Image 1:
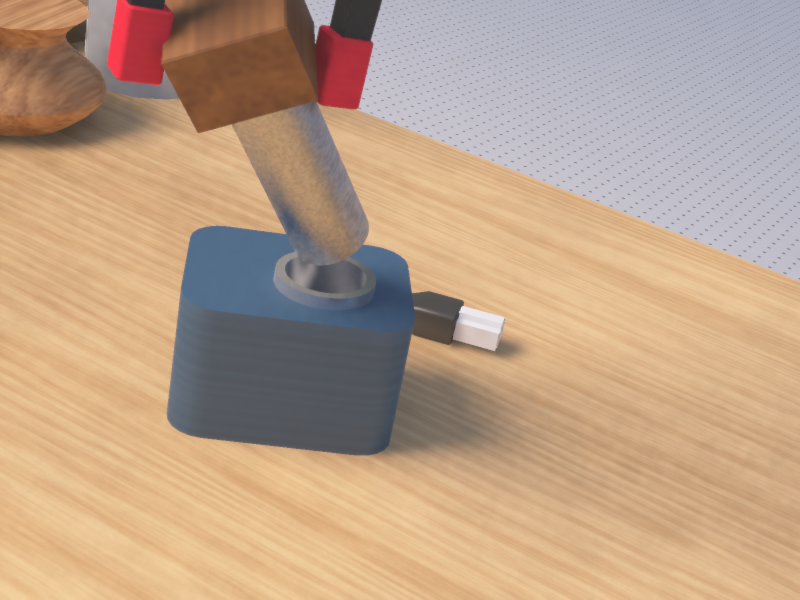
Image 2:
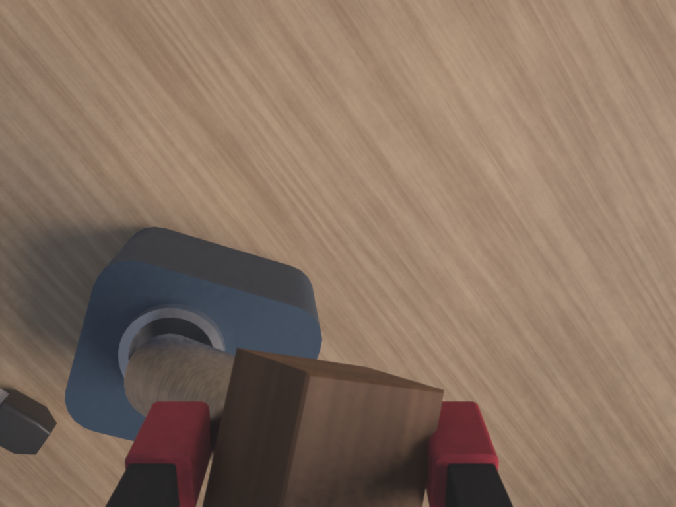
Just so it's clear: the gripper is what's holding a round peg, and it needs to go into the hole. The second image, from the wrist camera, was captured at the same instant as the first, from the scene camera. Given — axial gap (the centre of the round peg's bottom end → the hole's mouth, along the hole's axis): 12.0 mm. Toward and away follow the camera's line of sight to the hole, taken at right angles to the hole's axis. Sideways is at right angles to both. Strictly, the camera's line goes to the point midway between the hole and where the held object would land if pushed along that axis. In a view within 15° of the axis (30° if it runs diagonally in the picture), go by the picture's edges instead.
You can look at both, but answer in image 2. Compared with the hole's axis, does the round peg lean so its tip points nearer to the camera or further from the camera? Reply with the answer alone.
further
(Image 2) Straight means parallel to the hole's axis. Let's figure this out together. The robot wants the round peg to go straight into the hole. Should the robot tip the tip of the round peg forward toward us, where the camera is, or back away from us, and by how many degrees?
Forward toward us, 22 degrees.
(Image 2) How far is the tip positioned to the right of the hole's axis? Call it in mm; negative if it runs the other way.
0
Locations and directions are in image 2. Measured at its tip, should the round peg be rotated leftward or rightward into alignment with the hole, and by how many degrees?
Rightward, 26°
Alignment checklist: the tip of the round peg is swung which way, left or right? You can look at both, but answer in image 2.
left
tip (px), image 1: (331, 235)
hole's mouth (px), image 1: (326, 273)
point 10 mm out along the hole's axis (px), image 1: (331, 242)
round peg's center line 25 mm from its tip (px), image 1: (301, 172)
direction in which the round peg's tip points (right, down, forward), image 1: [0.28, 0.64, 0.72]
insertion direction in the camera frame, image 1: [-0.17, 0.87, 0.46]
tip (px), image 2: (166, 376)
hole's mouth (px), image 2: (171, 357)
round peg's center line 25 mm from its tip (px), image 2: (209, 398)
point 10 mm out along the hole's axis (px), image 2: (166, 372)
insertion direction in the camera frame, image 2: [-0.09, -0.26, 0.96]
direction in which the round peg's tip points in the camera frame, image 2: [-0.60, -0.05, 0.80]
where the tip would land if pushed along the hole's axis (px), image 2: (172, 357)
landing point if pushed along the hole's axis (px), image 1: (325, 273)
